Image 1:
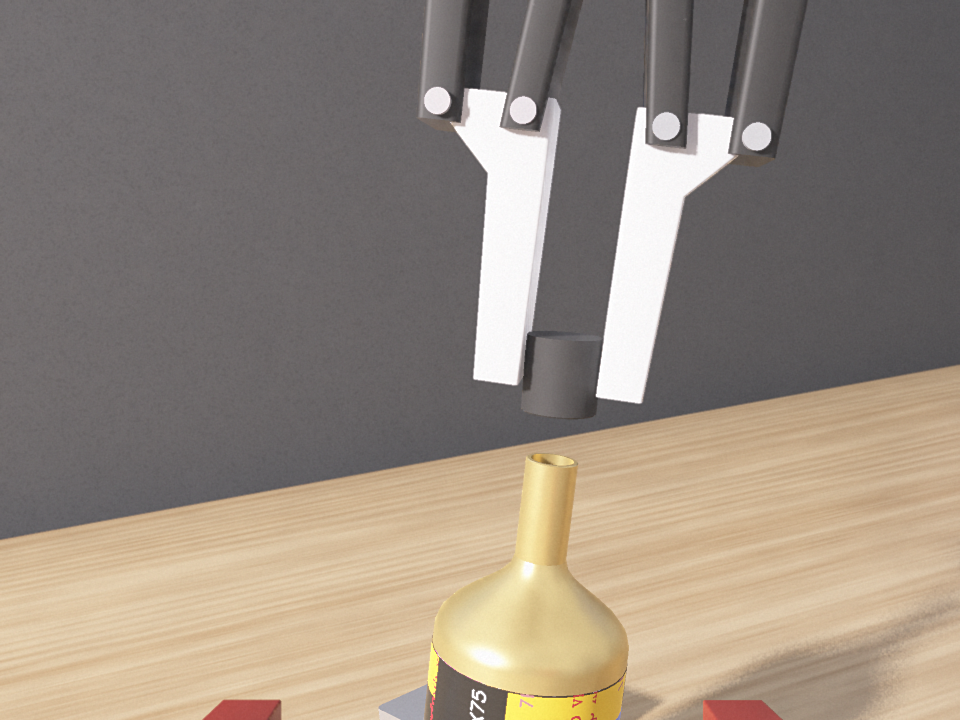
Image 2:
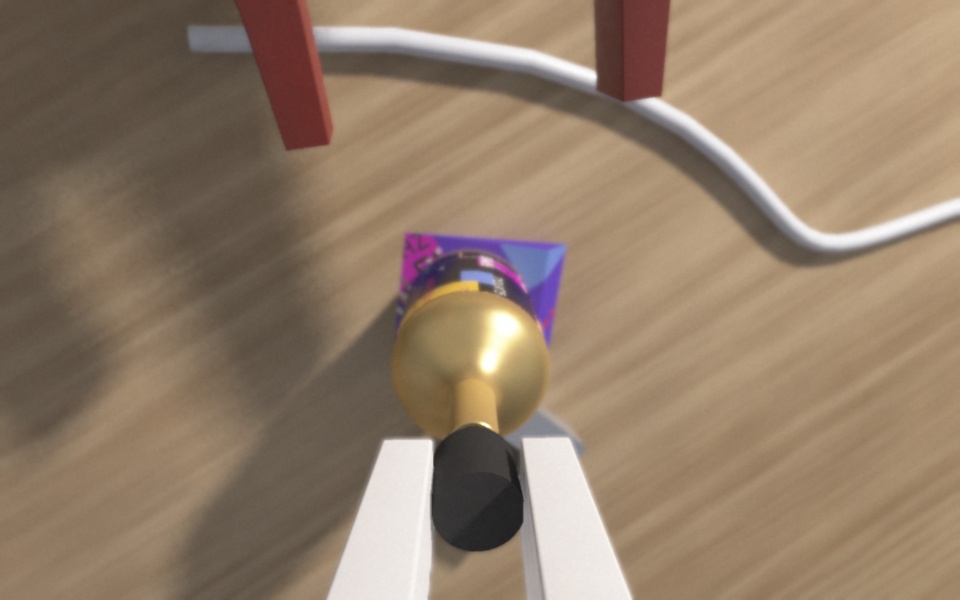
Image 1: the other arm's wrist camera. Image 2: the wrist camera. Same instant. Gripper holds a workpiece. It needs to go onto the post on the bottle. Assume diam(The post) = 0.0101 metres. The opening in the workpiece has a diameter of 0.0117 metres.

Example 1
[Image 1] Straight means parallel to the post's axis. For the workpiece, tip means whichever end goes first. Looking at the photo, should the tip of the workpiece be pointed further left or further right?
It should be pointed further left.
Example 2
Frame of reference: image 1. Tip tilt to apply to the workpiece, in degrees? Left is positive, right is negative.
+2.5°
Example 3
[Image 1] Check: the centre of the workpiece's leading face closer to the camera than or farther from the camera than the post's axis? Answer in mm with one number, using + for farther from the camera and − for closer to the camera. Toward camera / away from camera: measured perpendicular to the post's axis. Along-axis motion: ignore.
-2.4
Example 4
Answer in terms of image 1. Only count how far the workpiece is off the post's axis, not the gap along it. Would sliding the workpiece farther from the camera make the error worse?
No
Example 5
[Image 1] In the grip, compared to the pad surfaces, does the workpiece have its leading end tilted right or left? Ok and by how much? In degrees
3.4 degrees right
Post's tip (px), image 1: (552, 459)
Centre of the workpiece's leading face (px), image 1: (558, 411)
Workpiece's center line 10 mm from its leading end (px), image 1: (562, 359)
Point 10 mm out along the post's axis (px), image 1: (558, 408)
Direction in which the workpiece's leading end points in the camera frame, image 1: [-0.06, 0.99, 0.14]
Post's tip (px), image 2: (473, 445)
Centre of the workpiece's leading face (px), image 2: (473, 462)
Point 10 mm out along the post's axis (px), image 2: (474, 475)
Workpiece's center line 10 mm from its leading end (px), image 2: (477, 496)
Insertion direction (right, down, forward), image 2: [-0.03, -0.30, 0.95]
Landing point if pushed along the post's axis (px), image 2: (472, 434)
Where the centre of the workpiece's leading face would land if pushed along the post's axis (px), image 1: (552, 462)
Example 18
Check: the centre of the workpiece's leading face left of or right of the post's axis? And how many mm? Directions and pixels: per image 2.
0.1 mm left
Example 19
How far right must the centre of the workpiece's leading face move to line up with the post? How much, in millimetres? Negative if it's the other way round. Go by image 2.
0.1
